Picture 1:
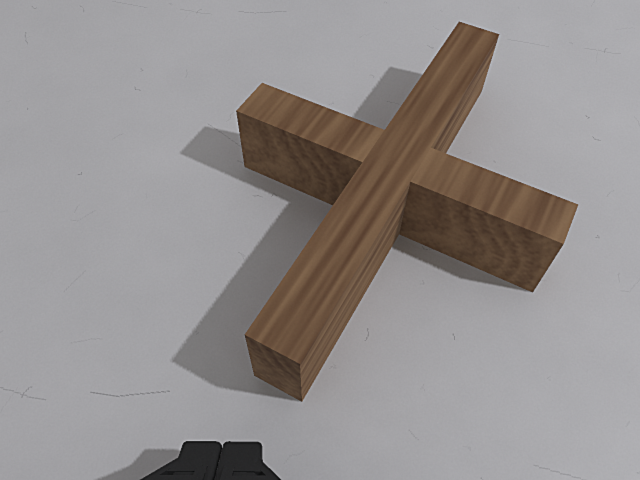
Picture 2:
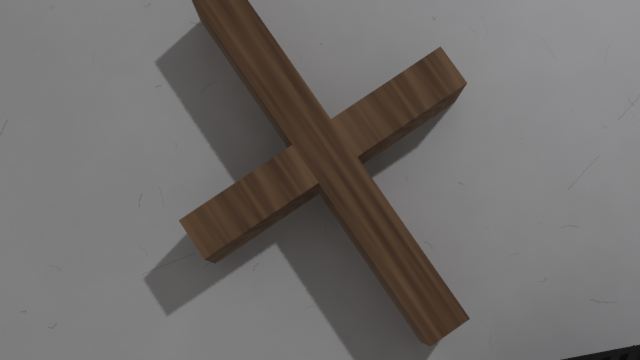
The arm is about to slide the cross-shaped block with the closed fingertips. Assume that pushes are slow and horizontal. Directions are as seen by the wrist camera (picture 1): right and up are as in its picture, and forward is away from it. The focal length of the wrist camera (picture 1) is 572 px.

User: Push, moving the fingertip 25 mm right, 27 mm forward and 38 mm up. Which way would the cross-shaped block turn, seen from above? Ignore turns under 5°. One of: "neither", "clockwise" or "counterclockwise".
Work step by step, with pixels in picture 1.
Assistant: The push goes from (223, 464) to (322, 302).
In picture 1, it goes mostly up.
The center of mass is at (392, 183). Projected to the push's height, it's at (390, 191).
The push's line passes through the center of mass.
Pushing up, through the center of mass, slides it with almost no turn.
Answer: neither
